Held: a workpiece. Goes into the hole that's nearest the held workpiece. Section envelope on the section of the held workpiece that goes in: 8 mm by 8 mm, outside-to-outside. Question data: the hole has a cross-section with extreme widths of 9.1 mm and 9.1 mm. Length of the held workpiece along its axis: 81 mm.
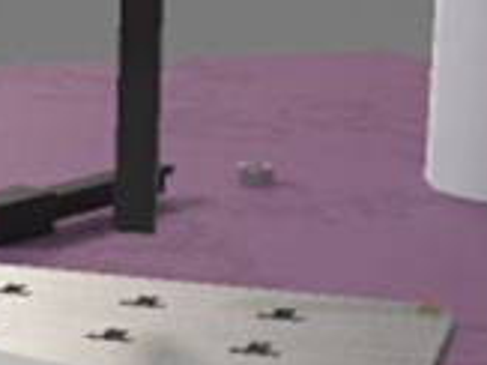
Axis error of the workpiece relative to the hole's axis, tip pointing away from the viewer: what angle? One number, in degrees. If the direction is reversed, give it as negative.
-1
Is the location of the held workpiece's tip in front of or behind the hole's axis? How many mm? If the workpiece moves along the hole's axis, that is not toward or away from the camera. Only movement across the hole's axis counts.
Unclear from this view: probably between 4 mm in front and 7 mm behind. I'd look again from closer, or from another side.
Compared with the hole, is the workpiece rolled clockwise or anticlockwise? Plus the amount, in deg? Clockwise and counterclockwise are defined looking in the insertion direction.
Can't tell exactly from this view: somewhere between 24° clockwise and 9° anticlockwise. A closer look or another angle would help.
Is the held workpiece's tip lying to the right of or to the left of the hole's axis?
left
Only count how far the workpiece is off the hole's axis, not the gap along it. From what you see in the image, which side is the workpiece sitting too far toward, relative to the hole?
The left
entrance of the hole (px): (145, 301)
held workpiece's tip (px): (137, 229)
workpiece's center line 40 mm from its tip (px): (144, 20)
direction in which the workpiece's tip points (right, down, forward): [-0.02, 0.98, 0.21]
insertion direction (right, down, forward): [-0.03, 0.97, 0.23]
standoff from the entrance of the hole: 14 mm
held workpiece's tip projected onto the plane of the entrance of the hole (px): (135, 300)
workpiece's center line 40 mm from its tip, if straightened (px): (146, 20)
